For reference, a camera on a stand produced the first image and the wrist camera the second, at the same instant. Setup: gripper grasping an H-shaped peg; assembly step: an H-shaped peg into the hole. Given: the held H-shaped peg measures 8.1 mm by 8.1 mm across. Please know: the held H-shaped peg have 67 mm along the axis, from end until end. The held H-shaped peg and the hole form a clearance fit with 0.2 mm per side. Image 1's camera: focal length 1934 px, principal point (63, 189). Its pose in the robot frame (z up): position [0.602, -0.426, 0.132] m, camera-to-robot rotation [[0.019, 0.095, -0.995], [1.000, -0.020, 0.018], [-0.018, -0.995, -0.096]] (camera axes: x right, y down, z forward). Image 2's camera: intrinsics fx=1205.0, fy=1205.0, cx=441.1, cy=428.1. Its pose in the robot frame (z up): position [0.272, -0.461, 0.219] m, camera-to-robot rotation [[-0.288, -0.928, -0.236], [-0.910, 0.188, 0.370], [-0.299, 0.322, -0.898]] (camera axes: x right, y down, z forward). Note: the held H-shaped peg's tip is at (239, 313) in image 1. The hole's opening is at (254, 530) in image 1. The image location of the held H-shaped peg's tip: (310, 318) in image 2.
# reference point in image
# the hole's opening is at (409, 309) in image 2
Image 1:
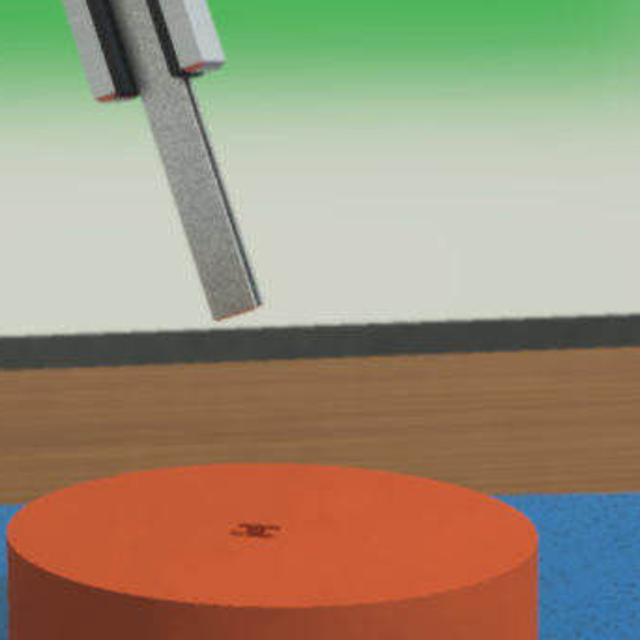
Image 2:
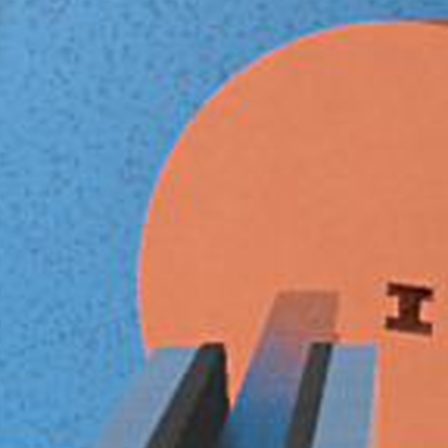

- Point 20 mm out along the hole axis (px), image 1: (253, 426)
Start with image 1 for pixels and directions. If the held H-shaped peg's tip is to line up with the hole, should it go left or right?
Right
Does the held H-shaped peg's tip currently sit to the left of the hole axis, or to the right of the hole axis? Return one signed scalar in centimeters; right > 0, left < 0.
-0.2
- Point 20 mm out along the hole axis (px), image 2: (367, 339)
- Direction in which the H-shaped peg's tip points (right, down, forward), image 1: [0.31, 0.95, -0.04]
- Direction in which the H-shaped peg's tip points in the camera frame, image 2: [-0.02, -0.38, 0.93]
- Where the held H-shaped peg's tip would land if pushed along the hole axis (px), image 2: (413, 256)
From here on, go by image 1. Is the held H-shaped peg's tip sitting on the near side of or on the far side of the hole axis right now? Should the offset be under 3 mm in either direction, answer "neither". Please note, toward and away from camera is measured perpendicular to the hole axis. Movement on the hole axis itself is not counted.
Near side
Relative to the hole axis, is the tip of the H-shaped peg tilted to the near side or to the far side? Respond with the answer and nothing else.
Near side
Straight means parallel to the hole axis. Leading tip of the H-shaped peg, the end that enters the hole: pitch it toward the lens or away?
Away
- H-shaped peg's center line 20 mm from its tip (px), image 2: (296, 367)
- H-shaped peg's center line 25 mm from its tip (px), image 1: (196, 183)
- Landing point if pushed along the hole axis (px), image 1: (241, 543)
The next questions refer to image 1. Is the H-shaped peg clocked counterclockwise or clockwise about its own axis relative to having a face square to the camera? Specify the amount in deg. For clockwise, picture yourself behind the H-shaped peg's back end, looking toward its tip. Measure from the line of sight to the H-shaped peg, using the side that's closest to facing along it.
Clockwise, 14 deg
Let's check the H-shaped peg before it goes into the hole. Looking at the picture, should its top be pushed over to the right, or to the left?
Right
